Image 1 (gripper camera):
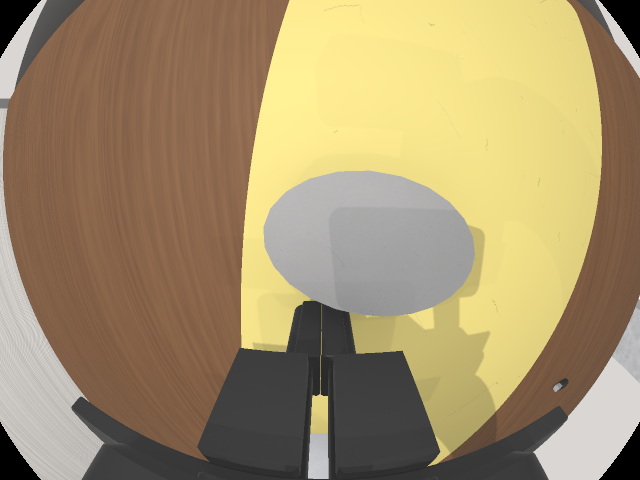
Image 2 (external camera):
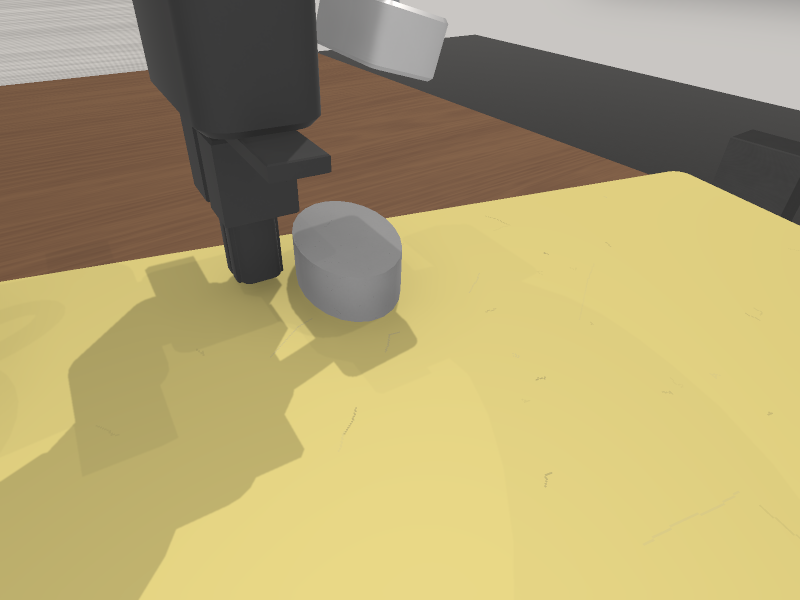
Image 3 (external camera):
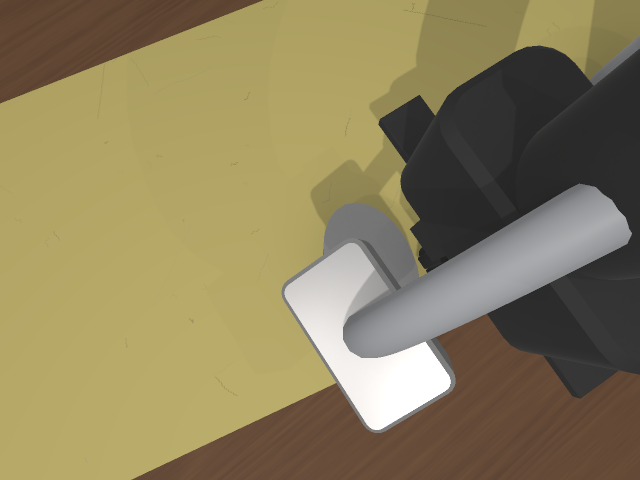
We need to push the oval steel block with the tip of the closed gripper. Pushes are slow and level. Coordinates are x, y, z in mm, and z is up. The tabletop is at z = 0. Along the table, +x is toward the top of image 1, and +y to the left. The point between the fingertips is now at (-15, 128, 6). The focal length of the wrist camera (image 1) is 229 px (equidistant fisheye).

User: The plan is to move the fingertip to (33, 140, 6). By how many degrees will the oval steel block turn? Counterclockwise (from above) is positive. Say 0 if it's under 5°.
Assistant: -42

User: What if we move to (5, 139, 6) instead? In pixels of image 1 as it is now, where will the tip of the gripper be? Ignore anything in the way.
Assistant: (295, 278)
